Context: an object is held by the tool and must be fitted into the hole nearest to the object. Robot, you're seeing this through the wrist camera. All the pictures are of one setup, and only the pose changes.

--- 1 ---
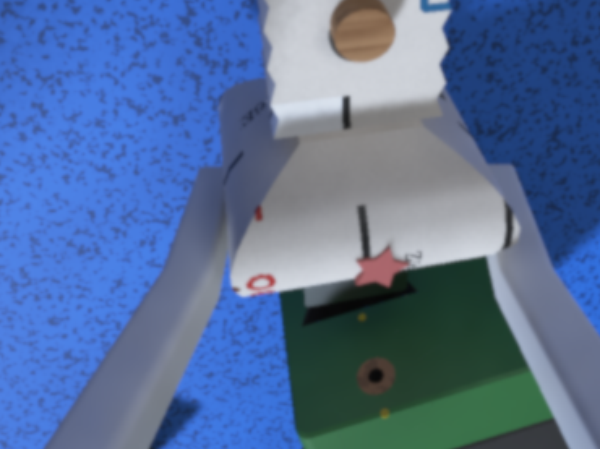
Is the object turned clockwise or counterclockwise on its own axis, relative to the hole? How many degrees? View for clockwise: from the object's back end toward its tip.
Counterclockwise, 1°
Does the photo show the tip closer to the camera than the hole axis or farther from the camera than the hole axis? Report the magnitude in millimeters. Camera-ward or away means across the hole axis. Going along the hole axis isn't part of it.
Closer, 6.7 mm
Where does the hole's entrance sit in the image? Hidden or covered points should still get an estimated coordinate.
(355, 288)

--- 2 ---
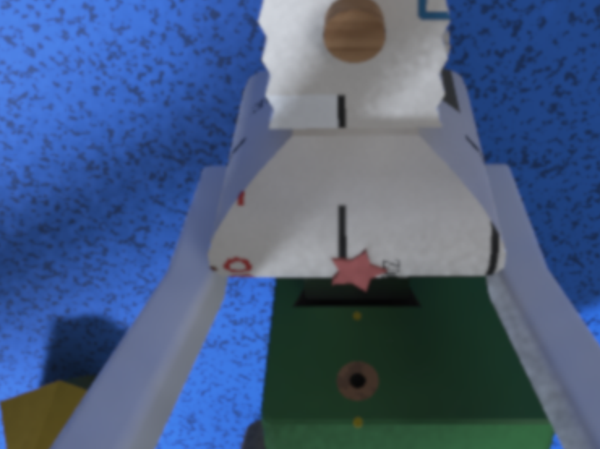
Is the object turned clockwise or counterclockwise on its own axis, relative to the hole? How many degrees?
0°
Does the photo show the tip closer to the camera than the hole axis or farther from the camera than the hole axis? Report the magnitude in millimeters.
0.0 mm
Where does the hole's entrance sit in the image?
(356, 284)

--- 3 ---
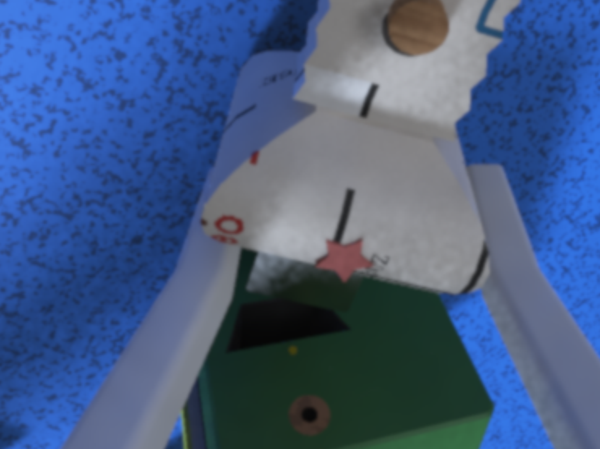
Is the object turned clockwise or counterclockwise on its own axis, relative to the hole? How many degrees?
Clockwise, 17°
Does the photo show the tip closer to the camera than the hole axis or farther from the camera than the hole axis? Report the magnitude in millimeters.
Farther, 1.7 mm
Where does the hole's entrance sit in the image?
(284, 318)

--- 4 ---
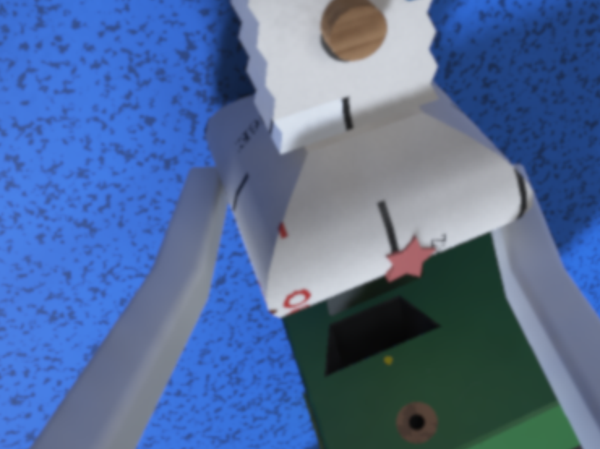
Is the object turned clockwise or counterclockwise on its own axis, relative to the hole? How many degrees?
Counterclockwise, 2°
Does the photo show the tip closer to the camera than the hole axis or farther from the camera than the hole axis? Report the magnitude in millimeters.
Farther, 5.5 mm
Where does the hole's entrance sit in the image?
(374, 329)

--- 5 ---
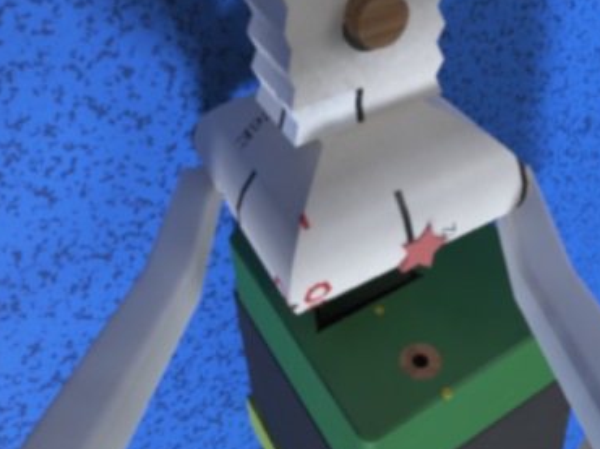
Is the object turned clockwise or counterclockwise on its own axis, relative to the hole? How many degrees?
Clockwise, 2°
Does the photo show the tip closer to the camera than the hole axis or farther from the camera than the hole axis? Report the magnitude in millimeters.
Closer, 0.8 mm
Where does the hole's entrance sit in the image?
(358, 285)

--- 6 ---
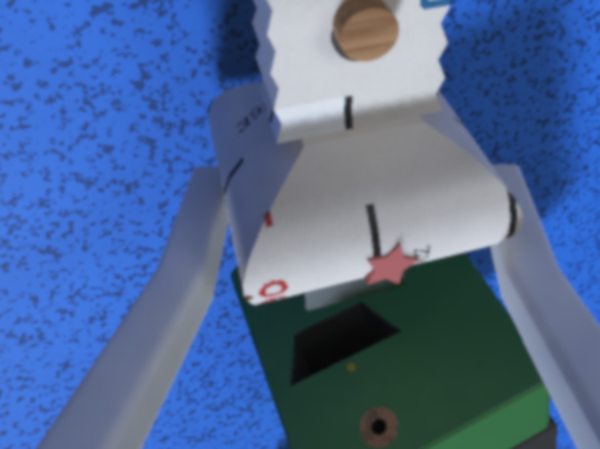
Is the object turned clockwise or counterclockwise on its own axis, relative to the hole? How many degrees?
Clockwise, 6°
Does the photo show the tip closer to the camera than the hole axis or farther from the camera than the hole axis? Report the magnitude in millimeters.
Farther, 1.5 mm
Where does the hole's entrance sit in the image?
(337, 337)

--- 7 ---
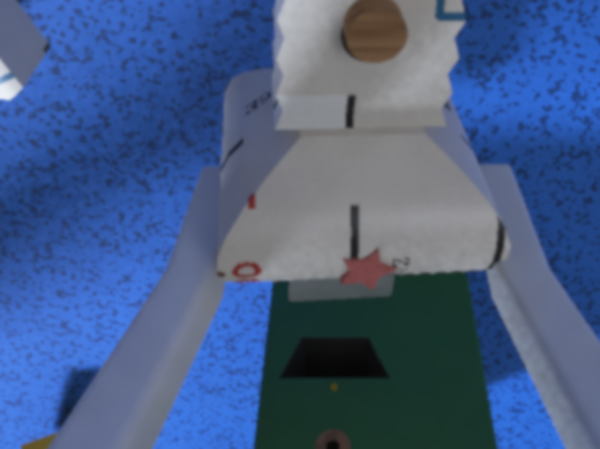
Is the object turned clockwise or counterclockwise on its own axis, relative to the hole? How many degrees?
Counterclockwise, 7°
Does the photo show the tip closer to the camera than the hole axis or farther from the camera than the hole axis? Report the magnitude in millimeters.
Closer, 7.3 mm
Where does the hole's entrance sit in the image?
(334, 357)

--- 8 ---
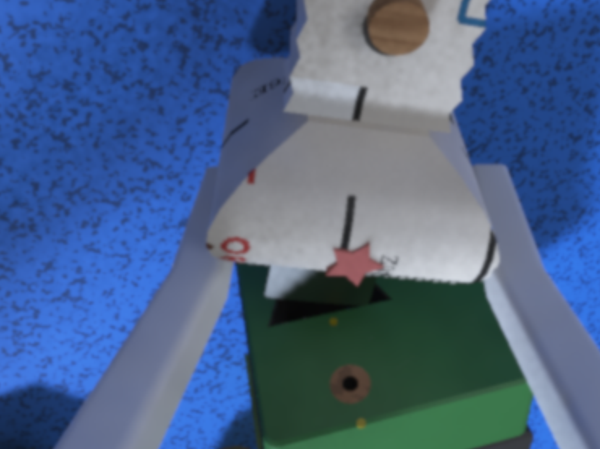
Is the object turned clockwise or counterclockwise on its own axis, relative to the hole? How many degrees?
Clockwise, 11°
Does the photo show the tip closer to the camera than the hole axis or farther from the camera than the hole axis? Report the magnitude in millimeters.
Closer, 2.2 mm
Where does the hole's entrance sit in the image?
(325, 291)
